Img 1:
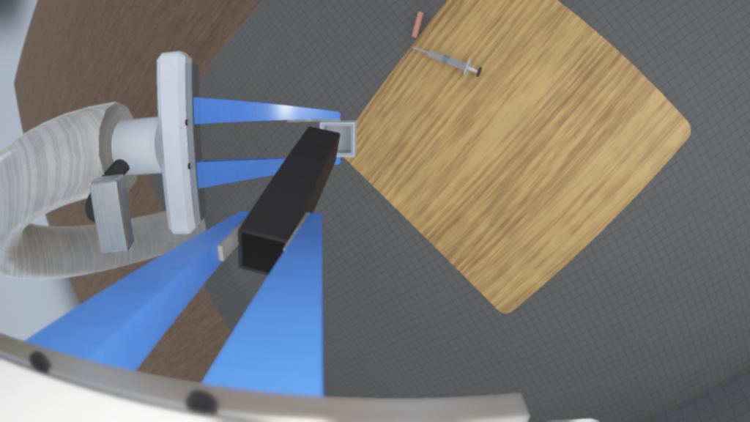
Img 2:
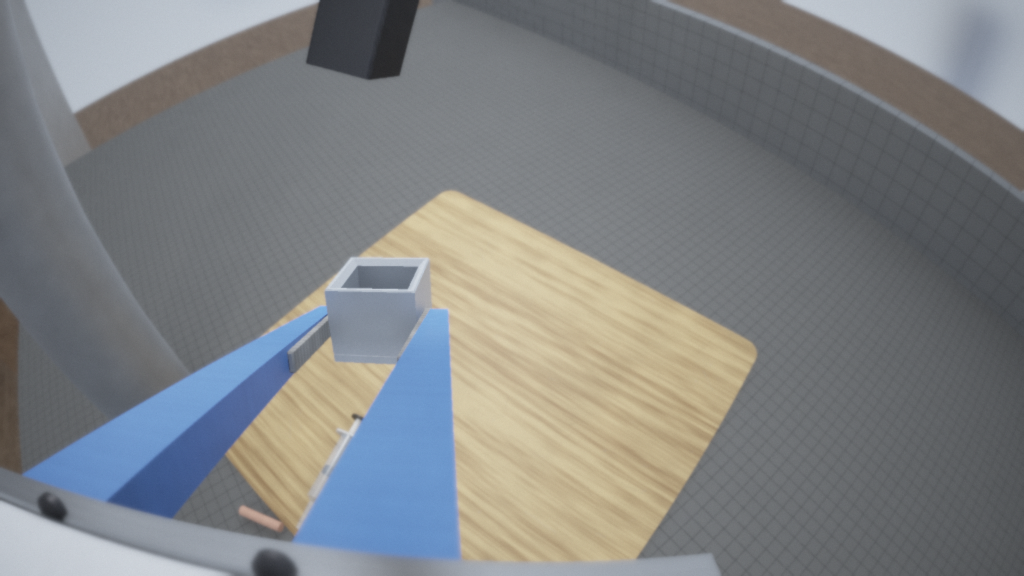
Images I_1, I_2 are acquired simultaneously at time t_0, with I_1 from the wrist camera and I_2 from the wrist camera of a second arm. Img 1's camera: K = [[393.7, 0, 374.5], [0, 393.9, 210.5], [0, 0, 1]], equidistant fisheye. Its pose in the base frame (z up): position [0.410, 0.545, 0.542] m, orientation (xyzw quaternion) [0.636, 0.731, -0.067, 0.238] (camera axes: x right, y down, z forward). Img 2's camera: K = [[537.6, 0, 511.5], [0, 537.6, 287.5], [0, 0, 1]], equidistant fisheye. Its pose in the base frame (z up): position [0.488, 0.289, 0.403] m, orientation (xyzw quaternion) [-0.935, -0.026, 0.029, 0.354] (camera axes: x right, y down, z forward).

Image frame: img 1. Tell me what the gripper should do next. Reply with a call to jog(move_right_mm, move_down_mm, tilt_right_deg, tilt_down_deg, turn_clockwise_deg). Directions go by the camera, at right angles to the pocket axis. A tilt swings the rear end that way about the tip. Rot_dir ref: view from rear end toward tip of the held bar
jog(2.8, 3.3, 5, -16, -12)
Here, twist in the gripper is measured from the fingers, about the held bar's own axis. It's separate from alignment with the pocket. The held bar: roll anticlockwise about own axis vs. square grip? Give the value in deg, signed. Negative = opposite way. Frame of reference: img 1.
-11
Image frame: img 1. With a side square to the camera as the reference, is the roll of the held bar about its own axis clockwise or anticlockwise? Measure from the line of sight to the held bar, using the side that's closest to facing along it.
anticlockwise
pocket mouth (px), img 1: (337, 139)
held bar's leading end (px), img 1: (321, 144)
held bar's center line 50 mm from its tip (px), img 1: (299, 184)
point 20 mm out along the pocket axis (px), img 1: (334, 142)
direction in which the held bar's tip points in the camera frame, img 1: [0.10, -0.53, 0.84]
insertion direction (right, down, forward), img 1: [0.01, -0.28, 0.96]
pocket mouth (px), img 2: (379, 272)
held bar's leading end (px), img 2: (353, 69)
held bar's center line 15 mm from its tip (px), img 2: (366, 15)
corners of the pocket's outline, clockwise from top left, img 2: (356, 260), (418, 261), (405, 286), (337, 285)
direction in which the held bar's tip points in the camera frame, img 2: [-0.29, 0.84, 0.46]
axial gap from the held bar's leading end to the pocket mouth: 60 mm
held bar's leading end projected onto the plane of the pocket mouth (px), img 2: (366, 276)
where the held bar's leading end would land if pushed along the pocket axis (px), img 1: (333, 135)
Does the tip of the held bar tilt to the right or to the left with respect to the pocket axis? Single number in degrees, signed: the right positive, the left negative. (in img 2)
-14
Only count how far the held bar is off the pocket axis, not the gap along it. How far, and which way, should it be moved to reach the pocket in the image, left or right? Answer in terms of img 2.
4 mm right
